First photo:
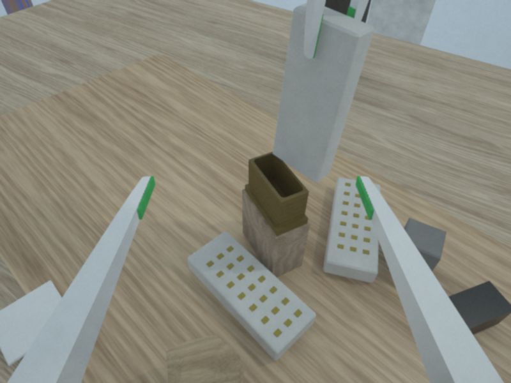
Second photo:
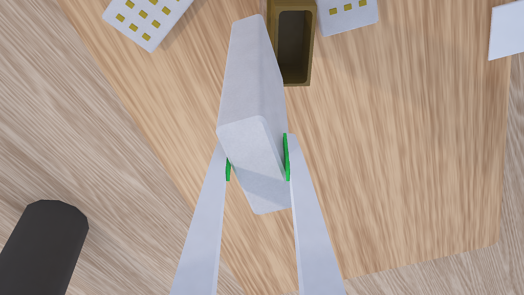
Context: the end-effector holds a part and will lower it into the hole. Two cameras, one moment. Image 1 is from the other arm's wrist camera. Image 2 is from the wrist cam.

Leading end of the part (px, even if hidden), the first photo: (300, 163)
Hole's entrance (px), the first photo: (277, 174)
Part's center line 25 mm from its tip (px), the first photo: (306, 134)
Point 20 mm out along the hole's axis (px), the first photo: (279, 151)
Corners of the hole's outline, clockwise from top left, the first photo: (252, 159), (273, 152), (304, 190), (282, 198)
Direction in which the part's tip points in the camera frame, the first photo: [-0.08, 0.68, 0.73]
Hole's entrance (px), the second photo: (293, 49)
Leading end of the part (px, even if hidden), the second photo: (258, 53)
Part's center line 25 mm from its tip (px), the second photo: (258, 74)
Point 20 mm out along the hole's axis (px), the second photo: (298, 66)
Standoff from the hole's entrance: 1.2 mm
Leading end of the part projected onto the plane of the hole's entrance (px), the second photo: (258, 52)
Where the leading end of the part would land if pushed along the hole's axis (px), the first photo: (300, 164)
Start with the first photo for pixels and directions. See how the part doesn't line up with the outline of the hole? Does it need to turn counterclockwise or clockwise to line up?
clockwise
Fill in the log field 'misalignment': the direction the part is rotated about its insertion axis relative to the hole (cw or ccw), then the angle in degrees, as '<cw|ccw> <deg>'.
ccw 18.3
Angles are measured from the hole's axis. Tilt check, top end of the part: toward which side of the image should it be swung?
Left
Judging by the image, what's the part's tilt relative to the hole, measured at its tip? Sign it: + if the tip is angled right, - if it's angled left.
-3.2°
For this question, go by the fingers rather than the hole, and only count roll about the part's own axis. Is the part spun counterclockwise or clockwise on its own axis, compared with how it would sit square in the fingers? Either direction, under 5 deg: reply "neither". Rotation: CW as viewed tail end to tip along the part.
Counterclockwise
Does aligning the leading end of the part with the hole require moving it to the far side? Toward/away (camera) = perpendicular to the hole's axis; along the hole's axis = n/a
No
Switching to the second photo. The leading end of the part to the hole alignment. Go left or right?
Right
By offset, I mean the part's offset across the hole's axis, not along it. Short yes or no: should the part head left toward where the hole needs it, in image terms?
No
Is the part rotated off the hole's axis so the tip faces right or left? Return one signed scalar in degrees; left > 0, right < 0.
-2.2
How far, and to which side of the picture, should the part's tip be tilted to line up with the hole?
2.2° to the left
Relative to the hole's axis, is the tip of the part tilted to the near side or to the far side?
Far side
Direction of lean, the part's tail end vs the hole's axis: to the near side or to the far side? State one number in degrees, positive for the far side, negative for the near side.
-2.4
